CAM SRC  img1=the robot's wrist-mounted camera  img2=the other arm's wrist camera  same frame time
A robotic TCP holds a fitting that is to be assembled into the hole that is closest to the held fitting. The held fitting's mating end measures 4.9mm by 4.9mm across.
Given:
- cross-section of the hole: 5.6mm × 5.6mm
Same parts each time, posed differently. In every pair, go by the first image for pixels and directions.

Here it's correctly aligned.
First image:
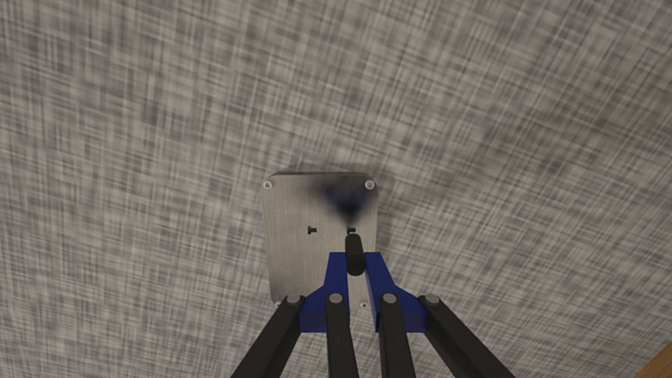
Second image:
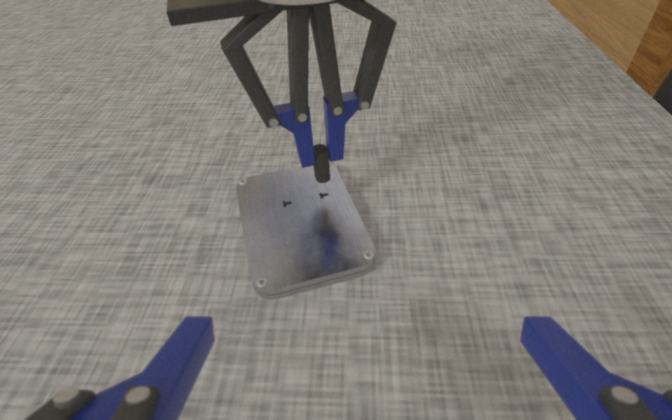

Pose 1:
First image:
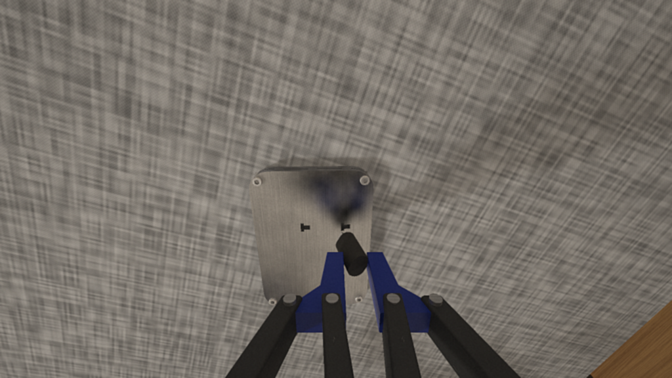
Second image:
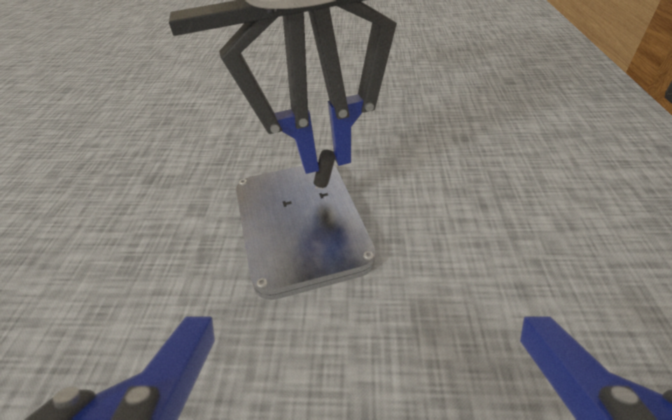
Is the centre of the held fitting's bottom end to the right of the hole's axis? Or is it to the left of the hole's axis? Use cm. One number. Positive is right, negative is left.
-0.3
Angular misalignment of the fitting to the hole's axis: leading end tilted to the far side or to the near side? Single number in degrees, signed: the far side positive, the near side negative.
-5
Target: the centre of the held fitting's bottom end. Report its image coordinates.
(342, 236)
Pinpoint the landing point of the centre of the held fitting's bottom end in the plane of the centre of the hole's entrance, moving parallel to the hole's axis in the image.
(341, 228)
